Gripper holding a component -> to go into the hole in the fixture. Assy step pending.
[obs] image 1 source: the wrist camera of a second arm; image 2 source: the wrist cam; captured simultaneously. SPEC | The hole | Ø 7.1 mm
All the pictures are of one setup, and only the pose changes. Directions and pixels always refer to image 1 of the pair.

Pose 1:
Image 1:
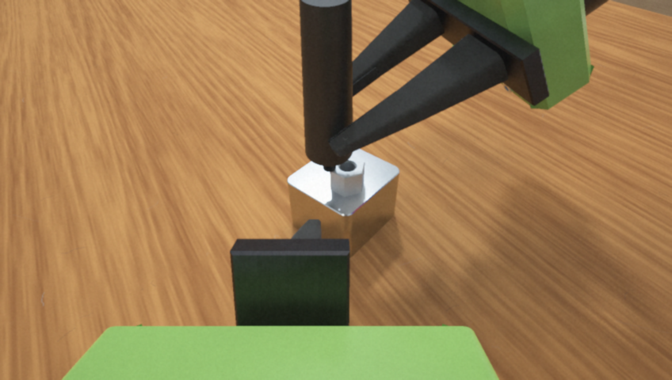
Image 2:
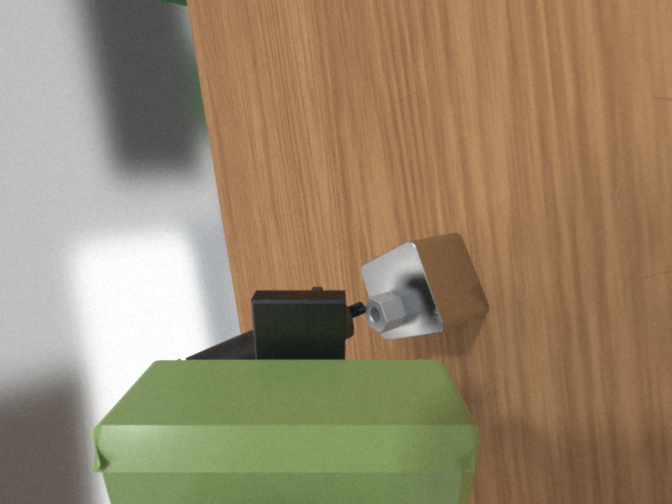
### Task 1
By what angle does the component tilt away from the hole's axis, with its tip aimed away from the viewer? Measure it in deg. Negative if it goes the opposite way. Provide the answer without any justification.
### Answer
7.6

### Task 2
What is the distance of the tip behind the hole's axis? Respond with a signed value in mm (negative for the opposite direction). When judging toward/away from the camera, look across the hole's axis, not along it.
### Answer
-1.9

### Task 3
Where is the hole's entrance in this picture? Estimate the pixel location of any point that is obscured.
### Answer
(347, 165)

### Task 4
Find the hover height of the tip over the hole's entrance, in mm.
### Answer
0.5 mm

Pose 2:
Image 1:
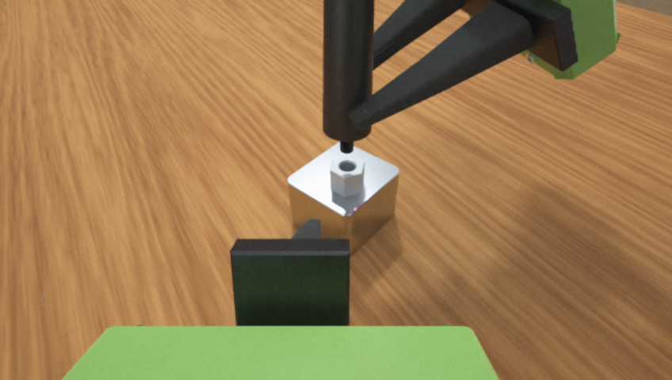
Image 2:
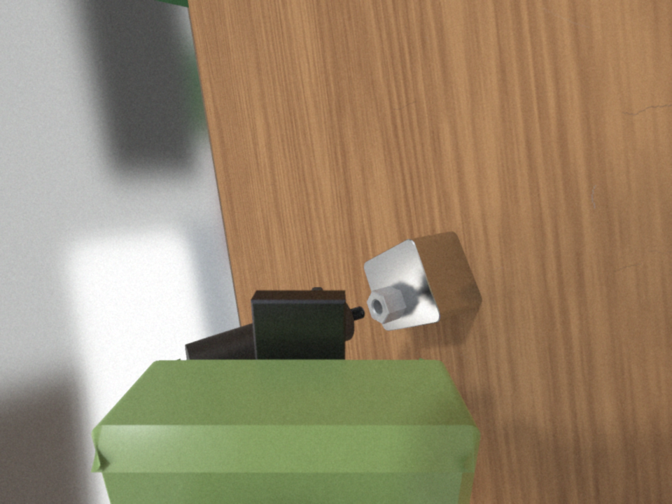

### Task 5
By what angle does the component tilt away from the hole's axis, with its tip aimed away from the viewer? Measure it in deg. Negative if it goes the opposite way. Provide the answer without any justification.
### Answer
-0.1

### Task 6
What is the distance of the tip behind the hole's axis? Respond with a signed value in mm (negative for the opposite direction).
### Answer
-0.3

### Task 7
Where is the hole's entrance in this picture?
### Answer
(347, 165)

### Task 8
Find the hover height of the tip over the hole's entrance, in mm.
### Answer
8.9 mm
